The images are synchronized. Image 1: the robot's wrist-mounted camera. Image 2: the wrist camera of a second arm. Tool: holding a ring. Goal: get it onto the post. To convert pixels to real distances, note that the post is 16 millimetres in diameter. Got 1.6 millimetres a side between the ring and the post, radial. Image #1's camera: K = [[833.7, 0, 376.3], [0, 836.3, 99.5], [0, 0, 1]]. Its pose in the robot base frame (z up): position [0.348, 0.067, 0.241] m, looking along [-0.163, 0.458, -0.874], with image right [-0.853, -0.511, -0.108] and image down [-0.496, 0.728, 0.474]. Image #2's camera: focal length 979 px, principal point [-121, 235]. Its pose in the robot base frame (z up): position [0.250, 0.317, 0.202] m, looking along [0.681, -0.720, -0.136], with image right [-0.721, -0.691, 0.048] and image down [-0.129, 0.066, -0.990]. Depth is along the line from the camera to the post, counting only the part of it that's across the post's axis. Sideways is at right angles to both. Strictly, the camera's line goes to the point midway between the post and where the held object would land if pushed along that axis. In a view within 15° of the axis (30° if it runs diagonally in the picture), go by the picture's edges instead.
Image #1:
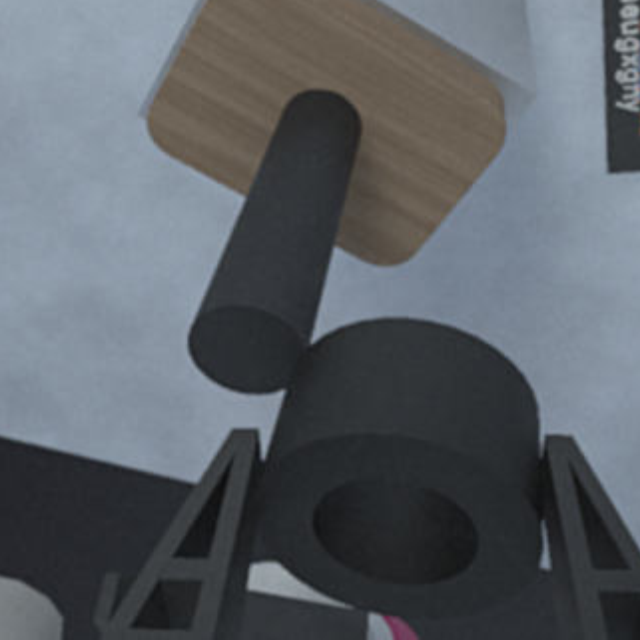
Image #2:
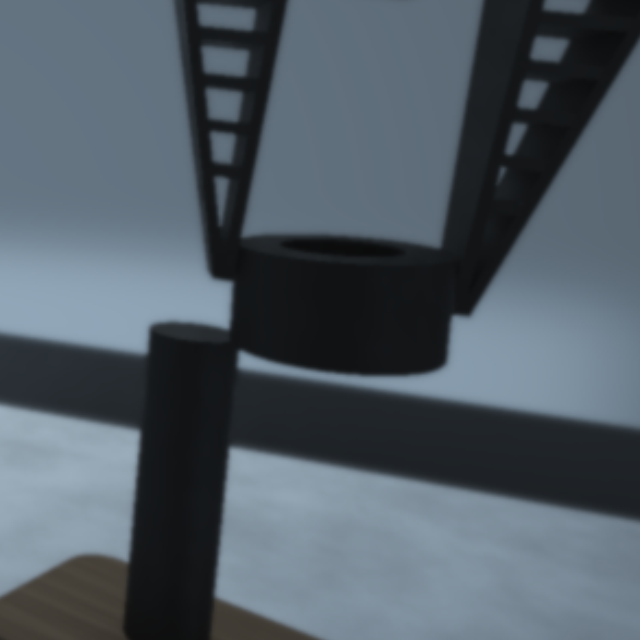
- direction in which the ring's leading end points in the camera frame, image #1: [0.14, -0.49, 0.86]
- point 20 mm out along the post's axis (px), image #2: [204, 222]

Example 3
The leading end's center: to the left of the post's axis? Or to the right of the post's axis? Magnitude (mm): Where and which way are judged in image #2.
23 mm right

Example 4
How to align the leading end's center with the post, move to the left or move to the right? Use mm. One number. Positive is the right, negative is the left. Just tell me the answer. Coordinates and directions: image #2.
-23
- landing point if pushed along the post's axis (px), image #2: [333, 353]
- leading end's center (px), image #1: [411, 410]

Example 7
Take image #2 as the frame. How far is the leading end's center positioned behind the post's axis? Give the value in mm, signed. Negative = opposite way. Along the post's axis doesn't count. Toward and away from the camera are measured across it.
-4
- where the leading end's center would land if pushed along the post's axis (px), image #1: [411, 406]
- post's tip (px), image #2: [194, 331]
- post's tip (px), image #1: [246, 351]
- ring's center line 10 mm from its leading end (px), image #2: [338, 291]

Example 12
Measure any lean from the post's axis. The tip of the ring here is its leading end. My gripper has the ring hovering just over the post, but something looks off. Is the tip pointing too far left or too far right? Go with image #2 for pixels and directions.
Too far right.
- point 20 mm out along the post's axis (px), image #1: [201, 485]
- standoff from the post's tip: 1 mm
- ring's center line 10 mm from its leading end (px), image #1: [402, 476]
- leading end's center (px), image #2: [333, 349]
